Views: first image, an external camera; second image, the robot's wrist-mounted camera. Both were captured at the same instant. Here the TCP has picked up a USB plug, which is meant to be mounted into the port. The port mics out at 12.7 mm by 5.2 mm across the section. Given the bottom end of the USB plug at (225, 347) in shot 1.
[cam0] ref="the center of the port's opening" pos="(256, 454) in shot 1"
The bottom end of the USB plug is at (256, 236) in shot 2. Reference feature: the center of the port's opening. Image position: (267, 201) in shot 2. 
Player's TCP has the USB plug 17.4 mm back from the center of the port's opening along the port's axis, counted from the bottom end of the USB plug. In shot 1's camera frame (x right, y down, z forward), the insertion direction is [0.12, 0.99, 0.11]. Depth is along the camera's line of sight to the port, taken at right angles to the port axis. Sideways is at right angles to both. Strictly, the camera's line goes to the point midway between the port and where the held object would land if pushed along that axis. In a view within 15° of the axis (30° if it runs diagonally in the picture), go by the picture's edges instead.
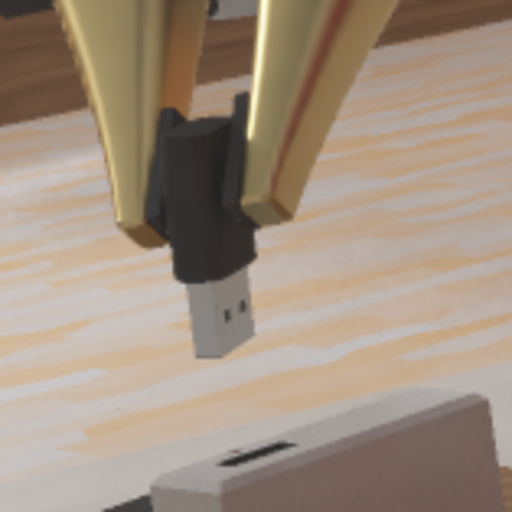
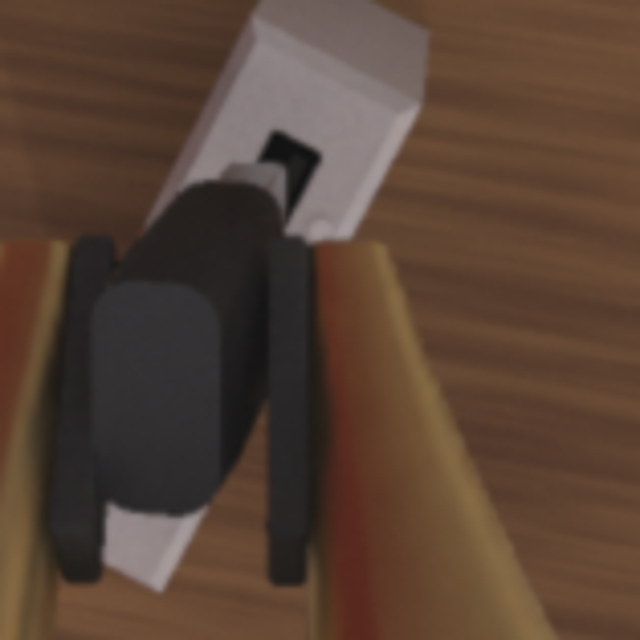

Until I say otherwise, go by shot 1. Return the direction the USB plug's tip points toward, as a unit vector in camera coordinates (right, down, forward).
[0.08, 0.98, 0.16]
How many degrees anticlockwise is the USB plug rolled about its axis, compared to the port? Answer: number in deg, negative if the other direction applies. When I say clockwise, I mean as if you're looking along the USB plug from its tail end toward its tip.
26
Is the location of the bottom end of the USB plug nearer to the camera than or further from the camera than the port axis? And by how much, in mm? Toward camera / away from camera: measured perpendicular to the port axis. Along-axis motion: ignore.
1.7 mm nearer
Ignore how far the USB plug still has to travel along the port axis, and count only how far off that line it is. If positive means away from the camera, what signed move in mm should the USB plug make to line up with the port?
+1.7 mm
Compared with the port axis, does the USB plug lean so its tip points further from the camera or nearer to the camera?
further
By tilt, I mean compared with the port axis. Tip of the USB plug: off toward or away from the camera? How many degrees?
Away, 3°
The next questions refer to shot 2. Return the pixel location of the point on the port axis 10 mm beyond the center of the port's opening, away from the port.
(253, 236)
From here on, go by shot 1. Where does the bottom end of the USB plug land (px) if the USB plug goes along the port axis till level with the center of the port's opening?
(242, 459)
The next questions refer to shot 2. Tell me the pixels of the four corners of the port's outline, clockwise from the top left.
(273, 126), (325, 153), (261, 274), (210, 247)
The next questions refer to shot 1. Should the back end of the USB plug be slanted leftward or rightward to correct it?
It should be slanted leftward.
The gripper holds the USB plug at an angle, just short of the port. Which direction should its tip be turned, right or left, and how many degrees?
Right, 2 degrees
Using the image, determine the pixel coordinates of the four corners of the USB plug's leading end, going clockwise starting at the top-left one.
(194, 359), (229, 336), (256, 336), (221, 358)
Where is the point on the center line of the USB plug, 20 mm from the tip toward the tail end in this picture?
(210, 219)
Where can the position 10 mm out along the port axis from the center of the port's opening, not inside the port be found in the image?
(246, 390)
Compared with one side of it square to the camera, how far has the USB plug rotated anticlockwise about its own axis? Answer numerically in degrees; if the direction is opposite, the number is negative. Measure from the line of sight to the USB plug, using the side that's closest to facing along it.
-27
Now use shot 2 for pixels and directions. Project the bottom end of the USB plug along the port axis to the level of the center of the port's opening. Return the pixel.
(280, 174)
